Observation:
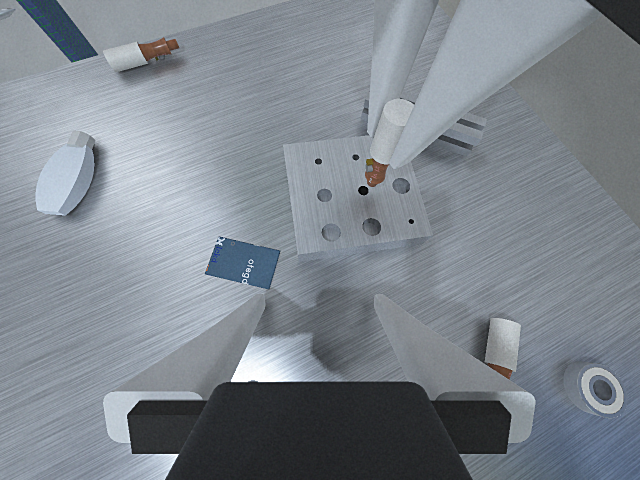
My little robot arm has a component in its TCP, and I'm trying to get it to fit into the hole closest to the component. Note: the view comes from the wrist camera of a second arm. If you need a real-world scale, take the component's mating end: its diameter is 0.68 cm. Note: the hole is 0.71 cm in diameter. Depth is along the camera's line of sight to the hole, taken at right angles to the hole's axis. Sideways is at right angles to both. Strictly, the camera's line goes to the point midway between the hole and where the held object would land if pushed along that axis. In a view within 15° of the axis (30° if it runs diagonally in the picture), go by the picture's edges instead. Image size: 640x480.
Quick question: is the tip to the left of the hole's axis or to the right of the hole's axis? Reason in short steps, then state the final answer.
Tip at (372, 182), hole at (363, 190)
Gap along the axis ≈ 11.4 mm
Pushed straight in, it lands at (368, 191)
Its miss has a component of 4.9 px right
Scale that way ≈ 1.51 px/mm
Offset = 4.9 / 1.51 = 3.2 mm
So: Right
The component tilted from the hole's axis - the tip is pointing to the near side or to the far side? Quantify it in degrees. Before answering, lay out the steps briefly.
If it were straight, the component would be seen about 33° from end-on
It's seen about 35° from end-on
Its top leans 35 - 33 = 2° to the far side, so its tip points to the near side
So: Near side, 2°
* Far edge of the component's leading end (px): (373, 178)
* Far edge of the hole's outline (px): (365, 186)
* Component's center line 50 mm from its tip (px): (397, 122)
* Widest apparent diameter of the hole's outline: 11 px
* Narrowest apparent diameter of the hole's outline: 9 px
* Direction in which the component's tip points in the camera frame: [-0.05, 0.35, 0.94]
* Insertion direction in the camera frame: [-0.03, 0.32, 0.95]
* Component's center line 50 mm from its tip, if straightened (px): (395, 125)
